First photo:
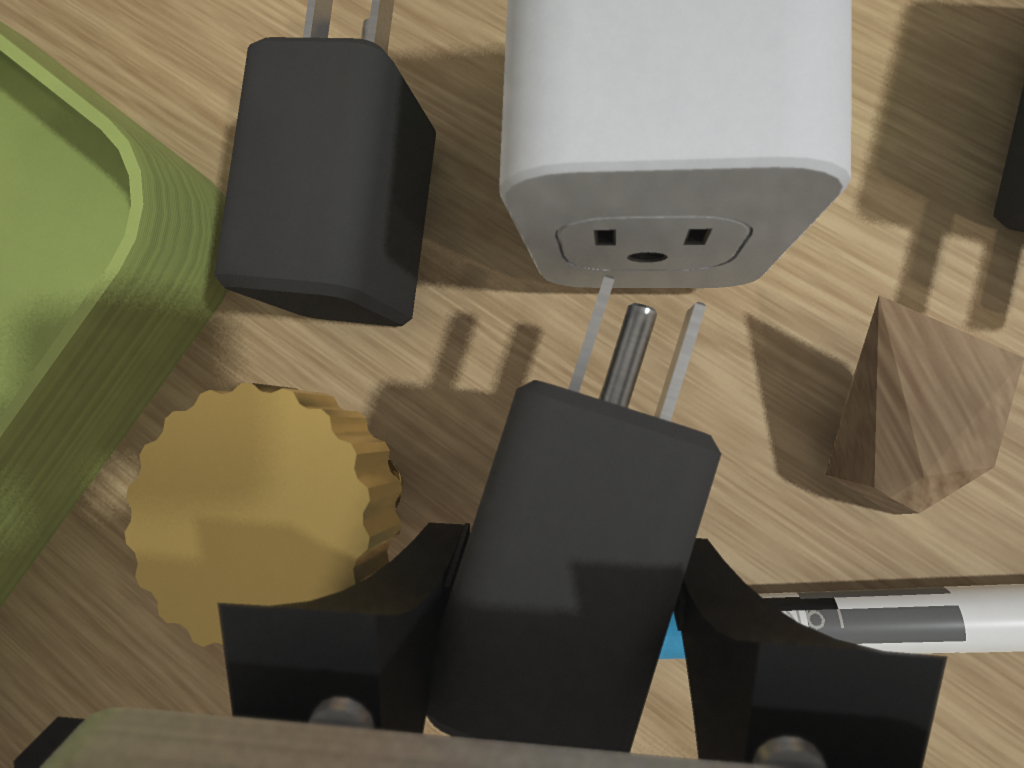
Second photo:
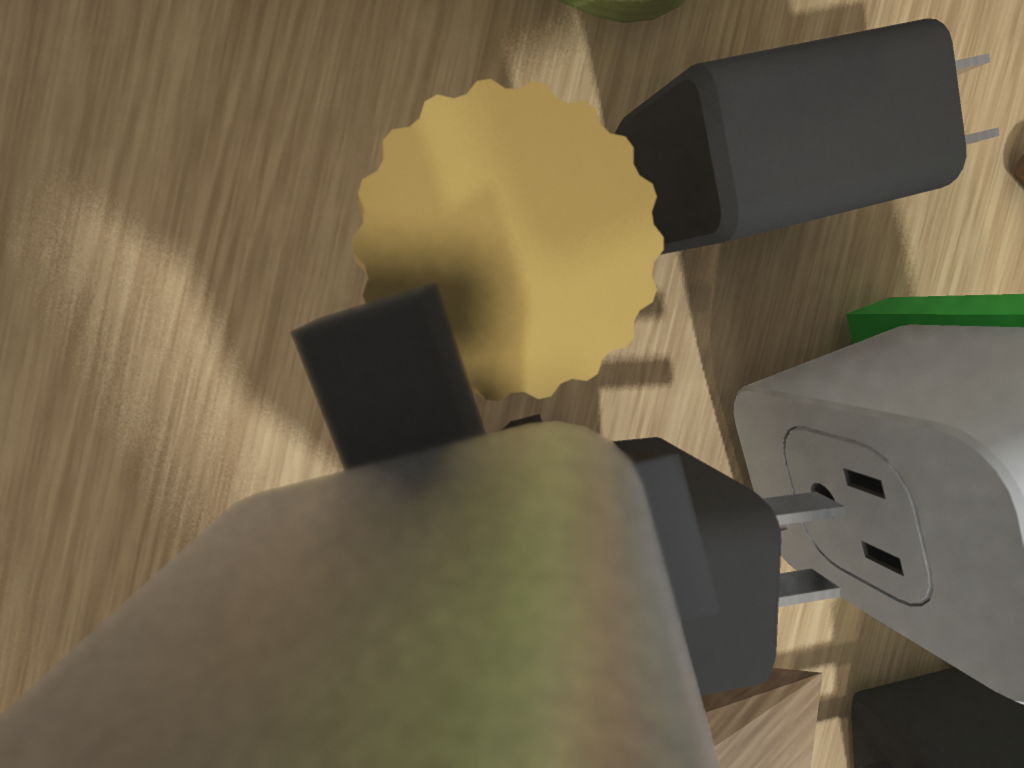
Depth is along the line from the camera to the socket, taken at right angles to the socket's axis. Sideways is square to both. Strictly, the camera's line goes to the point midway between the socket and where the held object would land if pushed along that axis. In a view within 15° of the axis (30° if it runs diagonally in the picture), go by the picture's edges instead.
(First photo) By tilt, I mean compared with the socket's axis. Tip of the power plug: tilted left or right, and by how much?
Right by 15.4°
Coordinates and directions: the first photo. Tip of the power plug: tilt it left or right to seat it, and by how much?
Left by 15.4°
